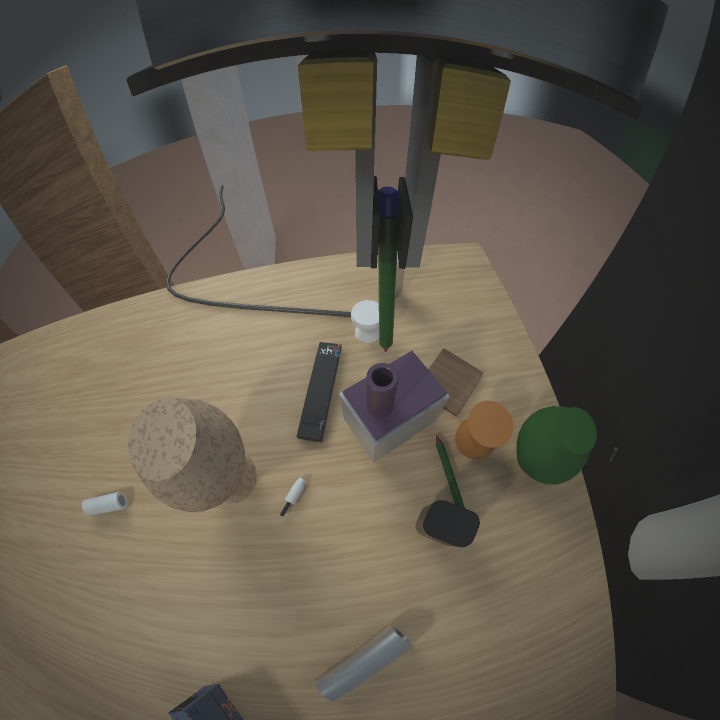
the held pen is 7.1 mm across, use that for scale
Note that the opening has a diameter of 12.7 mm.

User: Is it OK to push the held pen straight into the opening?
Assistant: Yes. It's lined up and straight, so guide it straight in.

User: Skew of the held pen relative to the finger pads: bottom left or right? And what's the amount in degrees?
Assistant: right, 2.9°

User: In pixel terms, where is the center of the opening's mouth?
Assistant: (382, 376)

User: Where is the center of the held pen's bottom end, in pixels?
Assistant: (385, 351)

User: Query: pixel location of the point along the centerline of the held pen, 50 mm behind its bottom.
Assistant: (387, 282)

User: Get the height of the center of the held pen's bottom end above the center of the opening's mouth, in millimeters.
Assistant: 26.3 mm

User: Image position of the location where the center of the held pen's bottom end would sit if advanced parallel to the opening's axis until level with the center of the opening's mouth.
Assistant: (383, 374)
